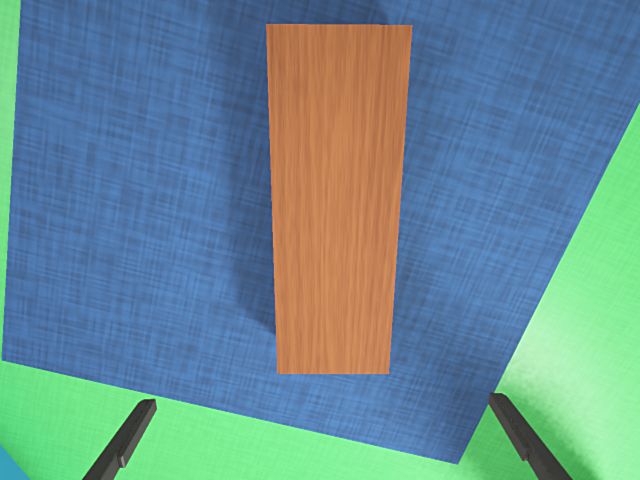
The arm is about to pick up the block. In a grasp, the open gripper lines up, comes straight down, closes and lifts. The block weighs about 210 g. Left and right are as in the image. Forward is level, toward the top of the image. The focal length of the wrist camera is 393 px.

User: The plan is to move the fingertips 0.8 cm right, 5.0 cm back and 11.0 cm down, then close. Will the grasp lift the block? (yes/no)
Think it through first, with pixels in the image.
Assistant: Open fingertips: [250, 346] and [415, 343]
Their height above the table: 0.7 cm
Way in: clear.
The fingers overlap it by 2.5 cm from their tips.
Width at the pads: 6.1 cm
Once gripped, the pads press on it head-on.
Weight: about 210 g
Center of mass: [334, 214], 8.4 cm horizontally from the middle of where it's gripped
The pads can hold that.
Answer: yes

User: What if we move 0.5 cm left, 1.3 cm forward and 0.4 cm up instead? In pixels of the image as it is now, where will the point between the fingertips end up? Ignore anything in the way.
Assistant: [304, 372]

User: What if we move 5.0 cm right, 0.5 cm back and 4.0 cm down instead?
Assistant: [445, 342]

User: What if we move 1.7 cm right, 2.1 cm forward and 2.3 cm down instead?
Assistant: [371, 303]
